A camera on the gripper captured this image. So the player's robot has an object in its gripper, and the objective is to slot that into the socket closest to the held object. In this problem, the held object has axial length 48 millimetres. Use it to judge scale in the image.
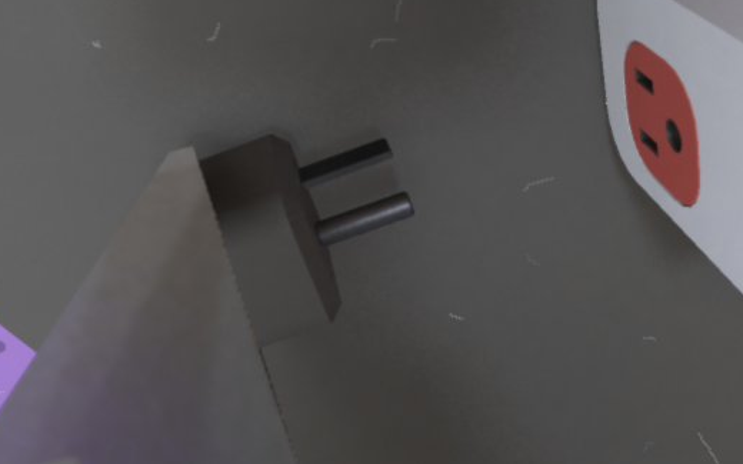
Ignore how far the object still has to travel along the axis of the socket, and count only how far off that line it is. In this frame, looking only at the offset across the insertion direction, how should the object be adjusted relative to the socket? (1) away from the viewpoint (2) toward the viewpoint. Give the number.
1
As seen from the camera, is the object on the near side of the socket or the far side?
near
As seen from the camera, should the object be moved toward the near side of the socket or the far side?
far
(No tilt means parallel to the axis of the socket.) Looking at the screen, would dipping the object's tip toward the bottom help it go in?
Yes
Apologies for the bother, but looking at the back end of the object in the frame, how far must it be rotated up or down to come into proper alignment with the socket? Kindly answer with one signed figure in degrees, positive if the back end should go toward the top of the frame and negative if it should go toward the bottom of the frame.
+4°
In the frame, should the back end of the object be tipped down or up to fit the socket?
up
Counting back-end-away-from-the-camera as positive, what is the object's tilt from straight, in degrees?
3 degrees
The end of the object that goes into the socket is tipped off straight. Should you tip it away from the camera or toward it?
away
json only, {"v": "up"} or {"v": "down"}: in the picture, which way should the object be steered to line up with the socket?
{"v": "down"}
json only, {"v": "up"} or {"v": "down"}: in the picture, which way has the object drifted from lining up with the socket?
{"v": "up"}
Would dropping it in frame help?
Yes
